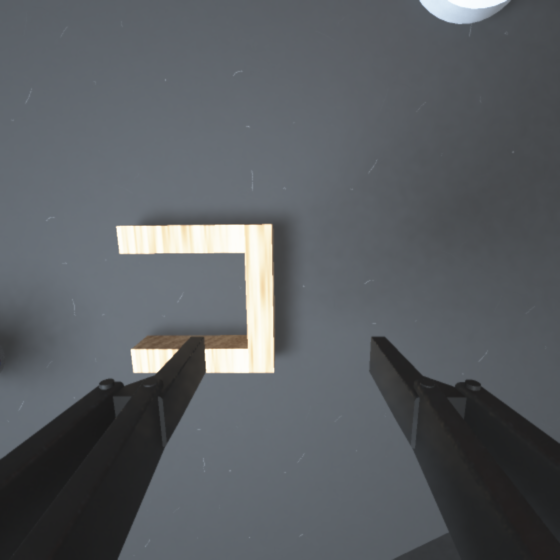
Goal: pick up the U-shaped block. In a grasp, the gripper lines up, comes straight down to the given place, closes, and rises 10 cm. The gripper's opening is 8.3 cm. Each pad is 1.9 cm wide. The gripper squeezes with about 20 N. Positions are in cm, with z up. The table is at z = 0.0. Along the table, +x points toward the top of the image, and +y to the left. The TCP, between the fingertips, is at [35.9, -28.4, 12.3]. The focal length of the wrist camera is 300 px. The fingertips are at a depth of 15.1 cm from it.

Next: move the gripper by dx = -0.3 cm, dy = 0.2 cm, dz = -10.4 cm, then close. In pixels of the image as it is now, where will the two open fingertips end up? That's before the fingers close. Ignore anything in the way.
[235, 303] and [334, 303]

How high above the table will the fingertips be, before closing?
2.0 cm

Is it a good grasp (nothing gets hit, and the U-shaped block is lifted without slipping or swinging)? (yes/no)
yes

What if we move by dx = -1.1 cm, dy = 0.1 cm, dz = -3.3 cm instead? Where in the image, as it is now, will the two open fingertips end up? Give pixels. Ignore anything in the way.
[218, 347] and [352, 347]

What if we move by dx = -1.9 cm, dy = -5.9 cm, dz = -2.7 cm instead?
[315, 366] and [455, 366]

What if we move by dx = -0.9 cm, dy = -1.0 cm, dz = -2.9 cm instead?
[235, 347] and [372, 347]

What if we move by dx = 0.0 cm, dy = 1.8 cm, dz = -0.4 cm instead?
[173, 350] and [333, 350]

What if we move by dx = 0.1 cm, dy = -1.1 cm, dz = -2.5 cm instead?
[234, 334] and [377, 334]

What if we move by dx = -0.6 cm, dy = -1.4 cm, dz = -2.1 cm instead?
[238, 348] and [383, 348]

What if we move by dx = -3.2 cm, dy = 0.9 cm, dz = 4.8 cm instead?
[151, 491] and [375, 493]
